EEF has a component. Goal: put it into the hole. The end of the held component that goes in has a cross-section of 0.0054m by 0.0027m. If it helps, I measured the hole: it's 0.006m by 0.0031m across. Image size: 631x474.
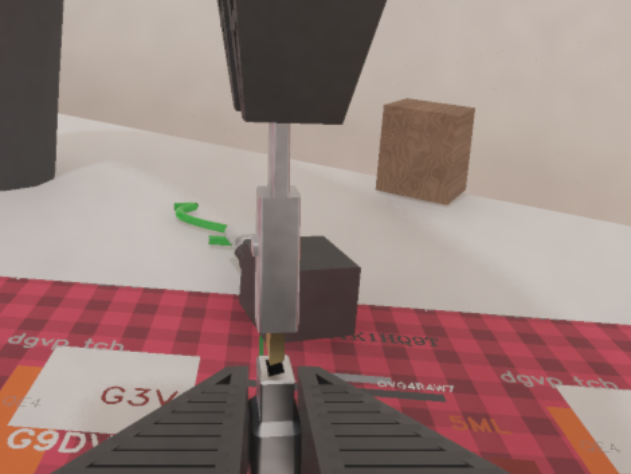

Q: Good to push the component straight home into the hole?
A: Yes. It's lined up and straight, so push it straight in.
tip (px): [275, 356]
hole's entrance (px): [275, 367]
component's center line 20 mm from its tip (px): [277, 251]
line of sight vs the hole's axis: 59.2 degrees
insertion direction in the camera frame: [-0.01, 0.99, 0.14]
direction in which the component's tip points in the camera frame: [-0.01, 0.99, 0.14]
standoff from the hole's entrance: 2.1 mm
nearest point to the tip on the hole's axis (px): [275, 356]
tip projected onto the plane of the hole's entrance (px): [275, 367]
